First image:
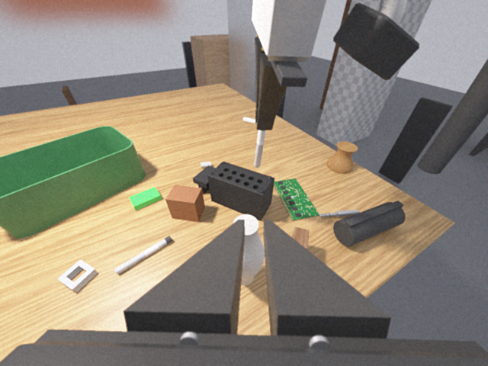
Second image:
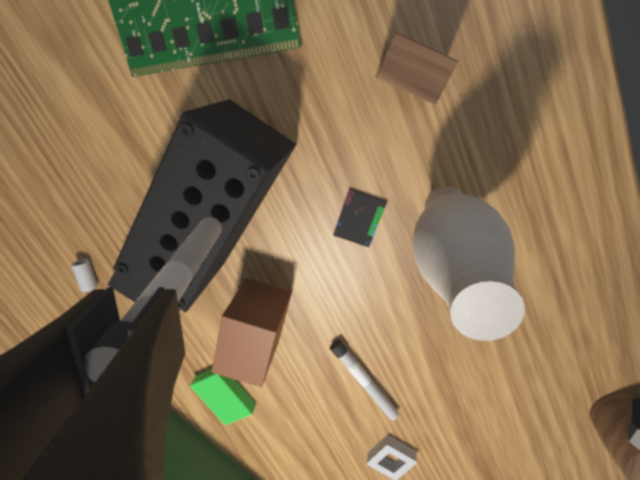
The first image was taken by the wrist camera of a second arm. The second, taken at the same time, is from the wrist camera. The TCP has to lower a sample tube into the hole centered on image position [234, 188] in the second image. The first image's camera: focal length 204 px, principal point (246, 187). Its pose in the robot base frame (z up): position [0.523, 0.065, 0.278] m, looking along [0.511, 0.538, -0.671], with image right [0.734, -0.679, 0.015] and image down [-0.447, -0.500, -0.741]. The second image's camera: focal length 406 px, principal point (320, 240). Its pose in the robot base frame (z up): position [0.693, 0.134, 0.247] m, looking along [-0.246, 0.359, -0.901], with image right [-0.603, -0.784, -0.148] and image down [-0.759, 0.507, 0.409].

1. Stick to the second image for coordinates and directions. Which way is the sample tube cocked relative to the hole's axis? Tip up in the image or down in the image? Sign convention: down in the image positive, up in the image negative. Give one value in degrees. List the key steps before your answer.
Tip at (210, 227)
30 mm back along its center line: (185, 262)
If it were straight, that would be at (171, 265)
The difference has a component of 3.5 px up in the image
At about 3.04 px/mm, that's 3.5 / 3.04 = 1.2 mm
Its back end leans asin(1.2 / 30) = 2° that way, so its tip points down in the image
Answer: +2
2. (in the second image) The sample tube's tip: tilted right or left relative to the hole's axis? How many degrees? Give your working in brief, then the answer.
Tip at (210, 227)
30 mm back along its center line: (185, 262)
If it were straight, that would be at (171, 265)
The difference has a component of 14.2 px right
At about 3.2 px/mm, that's 14.2 / 3.2 = 4.4 mm
Its back end leans asin(4.4 / 30) = 8° that way, so its tip points left
Answer: left, 8°
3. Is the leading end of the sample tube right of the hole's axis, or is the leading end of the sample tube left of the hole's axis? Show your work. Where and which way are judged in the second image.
Tip at (210, 227), hole at (234, 188)
Gap along the axis ≈ 43.9 mm
Pushed straight in, it lands at (248, 190)
Its miss has a component of 13.7 px right
Scale that way ≈ 2.09 px/mm
Offset = 13.7 / 2.09 = 6.6 mm
Answer: right
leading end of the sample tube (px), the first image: (257, 165)
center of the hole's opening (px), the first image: (255, 187)
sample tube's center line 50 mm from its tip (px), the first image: (261, 134)
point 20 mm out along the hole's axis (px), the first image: (256, 176)
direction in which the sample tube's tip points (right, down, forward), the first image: [-0.07, 0.64, 0.77]
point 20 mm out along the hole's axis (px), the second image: (218, 202)
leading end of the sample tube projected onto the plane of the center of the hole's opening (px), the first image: (255, 190)
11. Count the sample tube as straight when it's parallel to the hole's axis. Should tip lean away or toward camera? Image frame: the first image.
toward
